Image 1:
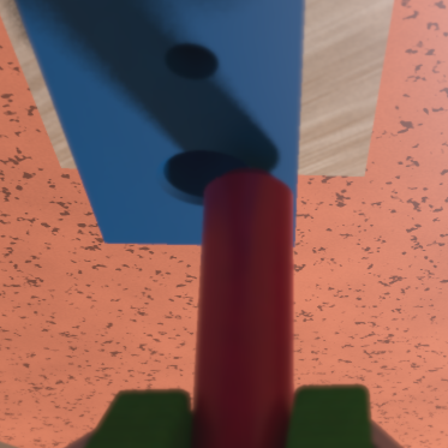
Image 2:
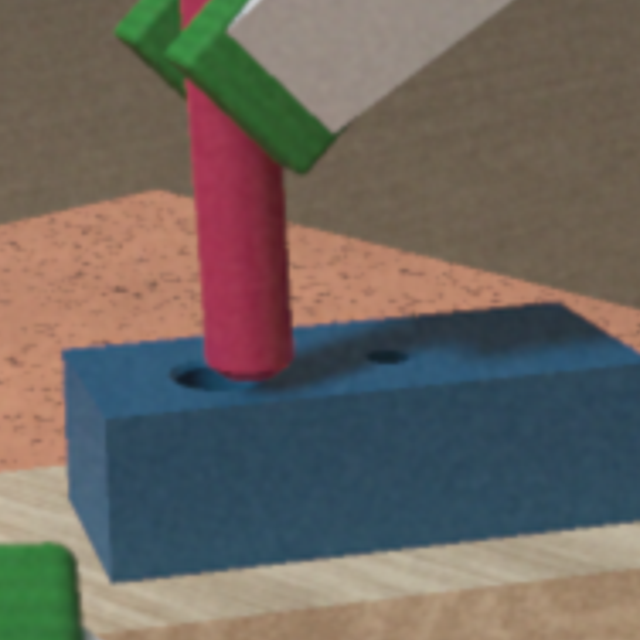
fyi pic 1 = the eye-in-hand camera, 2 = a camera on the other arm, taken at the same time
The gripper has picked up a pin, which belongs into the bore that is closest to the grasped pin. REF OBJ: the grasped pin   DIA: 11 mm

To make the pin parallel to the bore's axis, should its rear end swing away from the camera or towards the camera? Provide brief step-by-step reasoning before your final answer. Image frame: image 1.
Tip at (249, 182)
30 mm back along its center line: (243, 418)
If it were straight, that would be at (237, 414)
The difference has a component of 3.9 px away from the camera
At about 2.86 px/mm, that's 3.9 / 2.86 = 1.4 mm
Its rear end leans asin(1.4 / 30) = 3° that way, so its tip points towards the camera
Answer: towards

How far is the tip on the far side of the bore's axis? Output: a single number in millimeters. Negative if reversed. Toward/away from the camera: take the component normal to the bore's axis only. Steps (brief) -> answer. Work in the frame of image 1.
Image 1: tip at (249, 182), bore at (207, 179)
Image 2: tip at (250, 371), bore at (219, 374)
Let g be the gap along the axis, d the offset away from image 1's camera, and s the offset to the right in image 1
s ≈ 5.3 mm
In image 1 it looks -0.1 mm out along the axis: 0.83 g + 0.55 d - 0.02 s = -0.1
In image 2 it looks 3.8 mm across the axis (right is positive): -0.98 d + 0.17 s = 3.8
Solving: g = 2.0 mm, d = -3.0 mm
Answer: -3.0

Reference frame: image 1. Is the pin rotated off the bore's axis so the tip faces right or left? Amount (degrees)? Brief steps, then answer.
Tip at (249, 182)
30 mm back along its center line: (243, 418)
If it were straight, that would be at (237, 414)
The difference has a component of 6.7 px right
At about 9.31 px/mm, that's 6.7 / 9.31 = 0.7 mm
Its rear end leans asin(0.7 / 30) = 1° that way, so its tip points left
Answer: 1 degree left

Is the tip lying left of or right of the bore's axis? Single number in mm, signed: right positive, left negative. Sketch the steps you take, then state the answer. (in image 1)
Tip at (249, 182), bore at (207, 179)
Gap along the axis ≈ 1.9 mm
Pushed straight in, it lands at (249, 170)
Its miss has a component of 41.7 px right
Scale that way ≈ 7.88 px/mm
Offset = 41.7 / 7.88 = 5.3 mm
Answer: 5.3

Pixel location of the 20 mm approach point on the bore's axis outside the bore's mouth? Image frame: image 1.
(195, 321)

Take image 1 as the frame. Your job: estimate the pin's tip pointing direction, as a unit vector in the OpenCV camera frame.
[-0.04, -0.89, 0.46]

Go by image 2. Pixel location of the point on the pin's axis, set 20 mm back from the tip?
(240, 217)

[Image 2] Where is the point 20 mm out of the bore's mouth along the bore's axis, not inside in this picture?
(216, 221)

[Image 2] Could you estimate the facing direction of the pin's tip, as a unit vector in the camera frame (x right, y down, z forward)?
[0.09, 0.96, 0.25]

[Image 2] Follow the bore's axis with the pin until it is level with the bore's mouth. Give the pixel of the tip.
(250, 386)
